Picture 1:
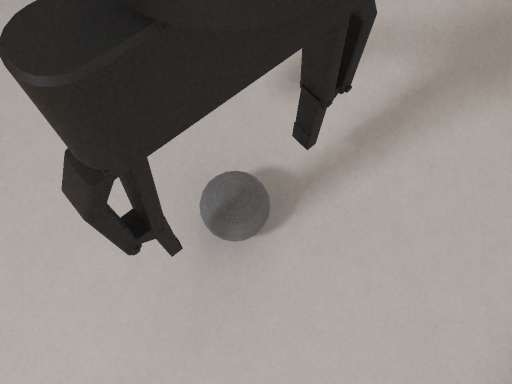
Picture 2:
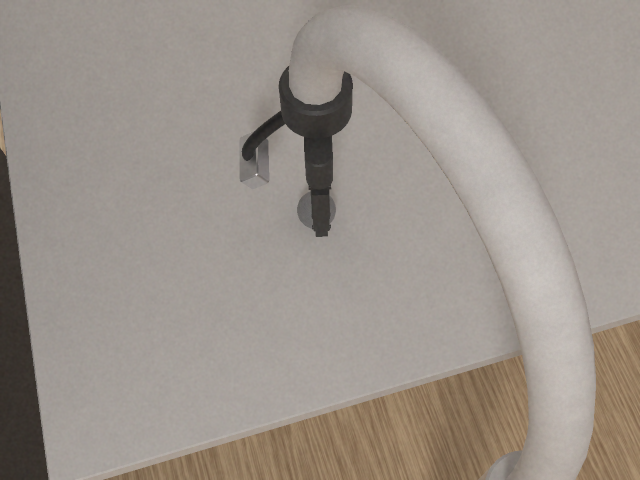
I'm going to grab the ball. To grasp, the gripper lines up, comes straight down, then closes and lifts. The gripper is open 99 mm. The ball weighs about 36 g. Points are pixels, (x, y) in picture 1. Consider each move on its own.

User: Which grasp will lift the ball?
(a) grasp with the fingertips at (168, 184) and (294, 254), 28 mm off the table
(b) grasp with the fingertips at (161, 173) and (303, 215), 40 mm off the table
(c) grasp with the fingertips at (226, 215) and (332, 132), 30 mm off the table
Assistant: (a)

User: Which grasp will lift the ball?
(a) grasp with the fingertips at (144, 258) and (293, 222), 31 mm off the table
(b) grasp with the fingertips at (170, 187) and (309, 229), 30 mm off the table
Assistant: (b)

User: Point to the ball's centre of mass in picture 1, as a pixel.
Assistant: (235, 206)

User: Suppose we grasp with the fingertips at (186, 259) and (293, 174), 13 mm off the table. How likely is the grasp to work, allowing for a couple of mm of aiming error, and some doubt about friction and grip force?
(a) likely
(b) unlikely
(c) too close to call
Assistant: a

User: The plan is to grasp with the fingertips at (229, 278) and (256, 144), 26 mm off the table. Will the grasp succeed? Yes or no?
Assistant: Yes

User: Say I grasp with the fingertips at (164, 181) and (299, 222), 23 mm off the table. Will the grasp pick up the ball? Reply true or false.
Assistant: true
